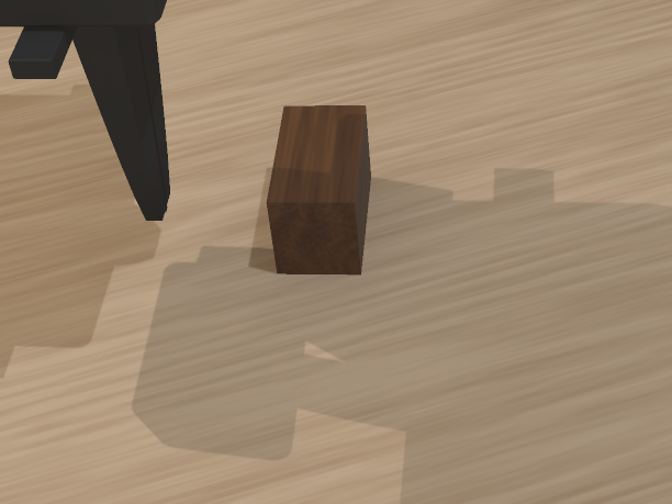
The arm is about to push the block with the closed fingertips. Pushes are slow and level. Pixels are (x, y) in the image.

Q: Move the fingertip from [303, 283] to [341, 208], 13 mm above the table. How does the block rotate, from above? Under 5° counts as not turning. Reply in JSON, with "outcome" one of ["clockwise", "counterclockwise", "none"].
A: {"outcome": "counterclockwise"}

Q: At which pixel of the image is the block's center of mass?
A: [321, 188]

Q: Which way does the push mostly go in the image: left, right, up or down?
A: up
